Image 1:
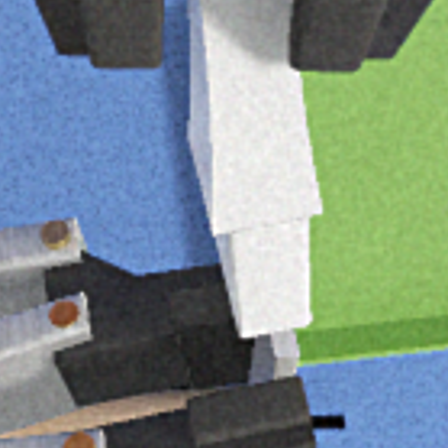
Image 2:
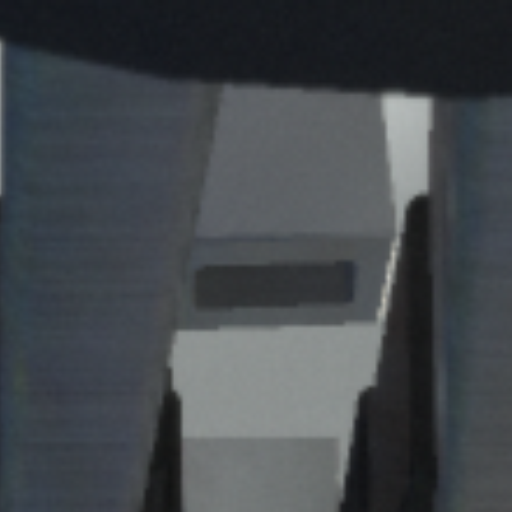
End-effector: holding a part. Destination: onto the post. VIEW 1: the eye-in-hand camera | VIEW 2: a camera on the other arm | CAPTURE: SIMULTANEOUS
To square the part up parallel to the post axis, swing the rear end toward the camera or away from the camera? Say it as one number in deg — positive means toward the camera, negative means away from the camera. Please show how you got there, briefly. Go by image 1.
Leading end at [262, 282]
30 mm back along its center line: [248, 109]
If it were straight, that would be at [285, 117]
The difference has a component of 4.7 px away from the camera
At about 6.88 px/mm, that's 4.7 / 6.88 = 0.7 mm
Its rear end leans asin(0.7 / 30) = 1° that way, so its leading end points toward the camera
Final answer: 1

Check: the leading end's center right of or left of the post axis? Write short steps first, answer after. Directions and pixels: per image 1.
Leading end at [262, 282], post at [280, 323]
Gap along the axis ≈ 11.7 mm
Pushed straight on, it lands at [254, 333]
Its miss has a component of 23.7 px left
Scale that way ≈ 7.41 px/mm
Offset = 23.7 / 7.41 = 3.2 mm
Final answer: left

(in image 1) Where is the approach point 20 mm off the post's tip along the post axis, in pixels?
[296, 232]

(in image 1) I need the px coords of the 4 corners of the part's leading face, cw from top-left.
[215, 241], [282, 227], [311, 325], [240, 340]

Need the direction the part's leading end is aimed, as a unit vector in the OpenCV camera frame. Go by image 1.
[0.13, 0.59, 0.80]

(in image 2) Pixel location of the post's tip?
[258, 454]

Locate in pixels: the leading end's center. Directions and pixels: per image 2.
[274, 285]

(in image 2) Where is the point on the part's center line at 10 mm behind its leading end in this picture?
[264, 168]

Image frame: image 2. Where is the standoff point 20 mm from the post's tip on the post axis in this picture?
[255, 243]

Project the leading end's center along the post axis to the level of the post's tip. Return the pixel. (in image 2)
[276, 414]

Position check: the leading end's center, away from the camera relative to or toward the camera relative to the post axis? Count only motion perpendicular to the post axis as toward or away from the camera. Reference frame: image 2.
toward

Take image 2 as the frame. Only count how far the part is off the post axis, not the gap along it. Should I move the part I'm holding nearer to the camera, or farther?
I should move it farther.
